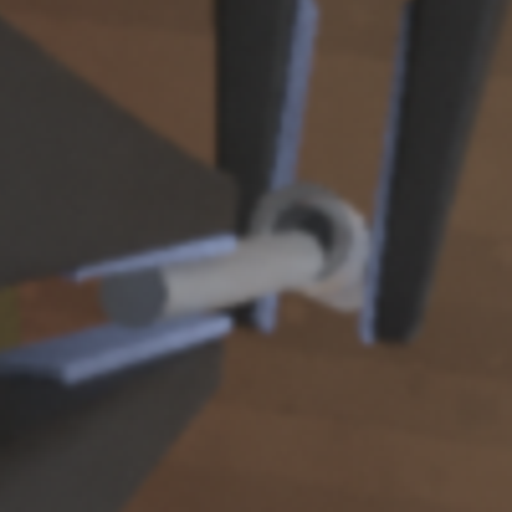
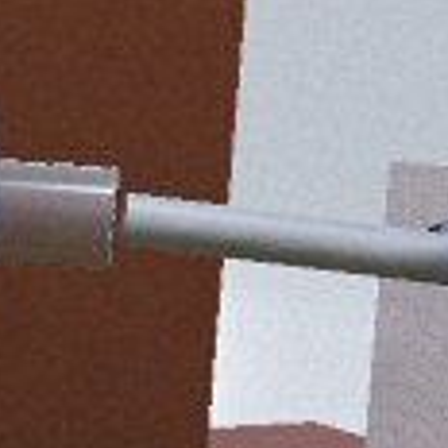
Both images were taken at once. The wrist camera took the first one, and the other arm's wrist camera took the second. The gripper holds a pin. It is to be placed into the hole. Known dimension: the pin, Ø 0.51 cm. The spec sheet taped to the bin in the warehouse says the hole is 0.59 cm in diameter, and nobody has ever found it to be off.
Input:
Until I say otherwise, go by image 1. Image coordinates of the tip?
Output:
[295, 258]
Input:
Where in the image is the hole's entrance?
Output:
[300, 233]
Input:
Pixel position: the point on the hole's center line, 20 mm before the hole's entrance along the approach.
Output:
[264, 209]
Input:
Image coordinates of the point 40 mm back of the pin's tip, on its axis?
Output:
[166, 286]
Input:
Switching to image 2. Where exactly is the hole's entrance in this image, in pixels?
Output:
[113, 219]
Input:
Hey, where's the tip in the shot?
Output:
[122, 218]
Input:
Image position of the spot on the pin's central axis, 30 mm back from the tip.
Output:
[422, 256]
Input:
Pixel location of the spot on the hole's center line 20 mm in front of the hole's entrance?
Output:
[325, 234]
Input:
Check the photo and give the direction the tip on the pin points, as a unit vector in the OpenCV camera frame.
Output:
[-0.99, -0.13, -0.07]
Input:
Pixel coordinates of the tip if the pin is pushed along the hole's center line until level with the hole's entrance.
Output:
[114, 218]
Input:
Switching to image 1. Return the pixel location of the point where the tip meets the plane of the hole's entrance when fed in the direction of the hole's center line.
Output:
[296, 259]
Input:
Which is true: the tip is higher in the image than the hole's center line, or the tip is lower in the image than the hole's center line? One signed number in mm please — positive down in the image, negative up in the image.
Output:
2.4
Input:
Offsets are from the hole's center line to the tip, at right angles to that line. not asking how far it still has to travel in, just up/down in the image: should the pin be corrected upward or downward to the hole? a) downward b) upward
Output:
b
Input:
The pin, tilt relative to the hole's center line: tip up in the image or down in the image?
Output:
up
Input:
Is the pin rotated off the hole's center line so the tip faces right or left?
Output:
right
